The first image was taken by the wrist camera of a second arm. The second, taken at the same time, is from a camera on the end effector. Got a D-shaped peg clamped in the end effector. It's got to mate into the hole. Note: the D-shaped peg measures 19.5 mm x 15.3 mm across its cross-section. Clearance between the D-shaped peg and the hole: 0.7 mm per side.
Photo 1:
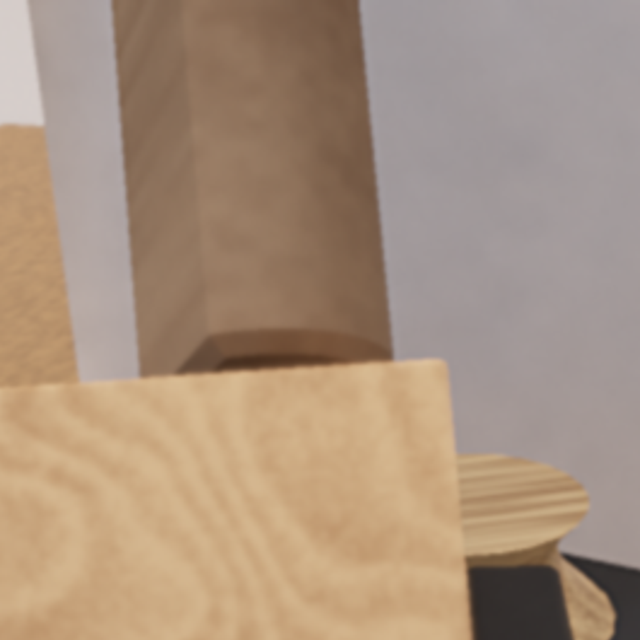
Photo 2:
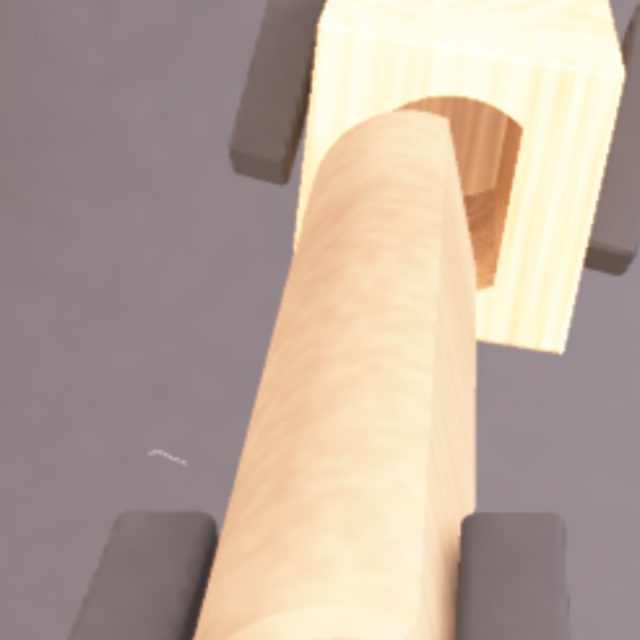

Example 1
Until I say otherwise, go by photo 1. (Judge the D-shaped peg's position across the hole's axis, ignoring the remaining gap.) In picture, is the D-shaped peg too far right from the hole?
Yes
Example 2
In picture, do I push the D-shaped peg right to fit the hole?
No
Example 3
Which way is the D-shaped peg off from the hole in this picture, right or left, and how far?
Right, 3.9 mm
